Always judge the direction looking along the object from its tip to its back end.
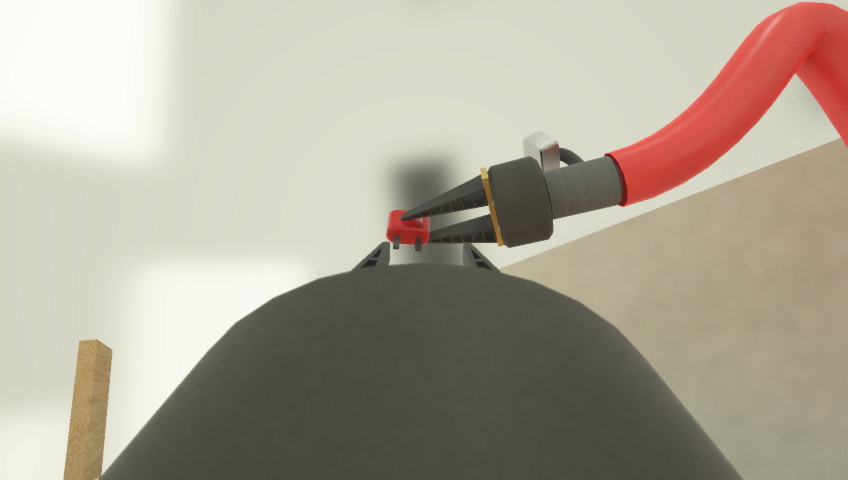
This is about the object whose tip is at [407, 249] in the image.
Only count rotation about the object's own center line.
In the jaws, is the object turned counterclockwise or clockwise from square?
clockwise
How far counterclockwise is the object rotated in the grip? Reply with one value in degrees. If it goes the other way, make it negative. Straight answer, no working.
-24
